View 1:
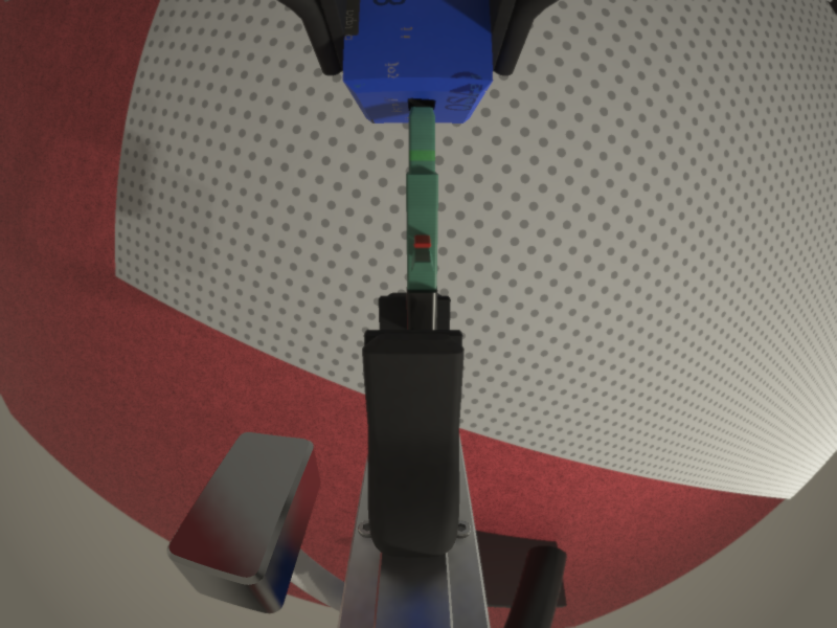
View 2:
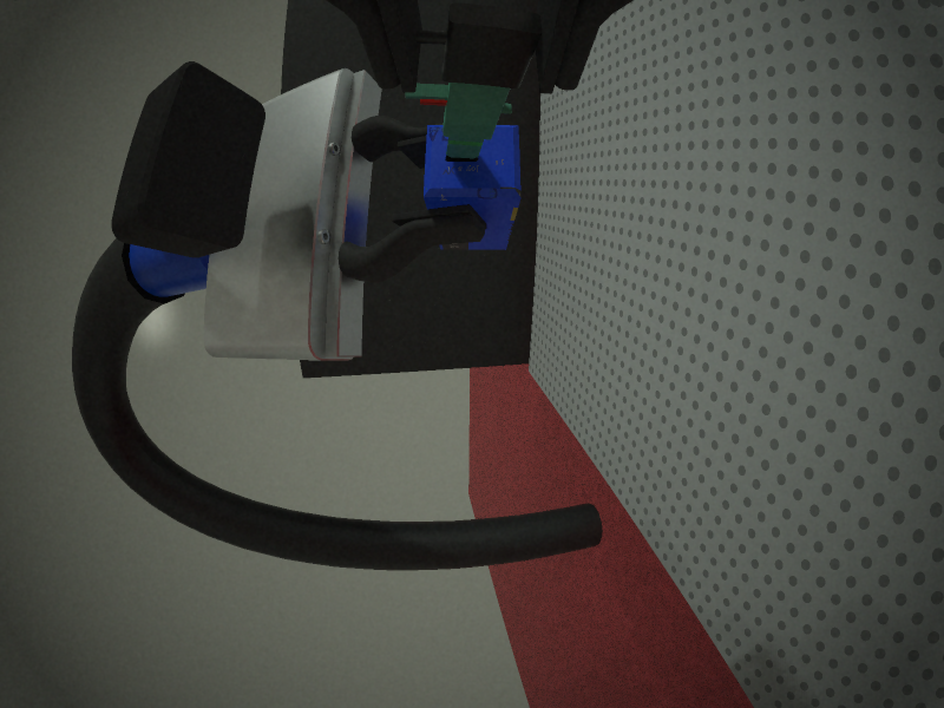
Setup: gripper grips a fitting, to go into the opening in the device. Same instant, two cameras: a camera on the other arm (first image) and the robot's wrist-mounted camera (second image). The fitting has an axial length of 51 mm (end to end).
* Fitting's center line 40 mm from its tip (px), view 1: [421, 301]
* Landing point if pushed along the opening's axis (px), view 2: [461, 153]
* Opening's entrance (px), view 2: [461, 153]
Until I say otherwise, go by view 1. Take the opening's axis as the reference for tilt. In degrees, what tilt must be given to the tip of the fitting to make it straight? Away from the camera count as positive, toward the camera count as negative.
+8°
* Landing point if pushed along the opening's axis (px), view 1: [421, 105]
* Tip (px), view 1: [421, 109]
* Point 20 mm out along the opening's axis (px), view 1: [421, 206]
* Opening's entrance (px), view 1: [421, 105]
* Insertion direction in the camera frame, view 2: [0.01, 0.01, 1.00]
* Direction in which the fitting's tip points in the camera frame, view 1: [0.00, -0.90, -0.43]
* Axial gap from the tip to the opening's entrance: 0.09 cm
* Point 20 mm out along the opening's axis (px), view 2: [459, 114]
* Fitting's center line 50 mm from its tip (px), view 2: [495, 22]
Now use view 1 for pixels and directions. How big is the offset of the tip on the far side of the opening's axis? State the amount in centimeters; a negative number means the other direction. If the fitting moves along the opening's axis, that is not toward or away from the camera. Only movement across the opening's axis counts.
0.00
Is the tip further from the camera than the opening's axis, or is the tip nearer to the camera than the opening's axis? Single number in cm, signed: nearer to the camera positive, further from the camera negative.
0.00
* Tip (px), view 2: [461, 152]
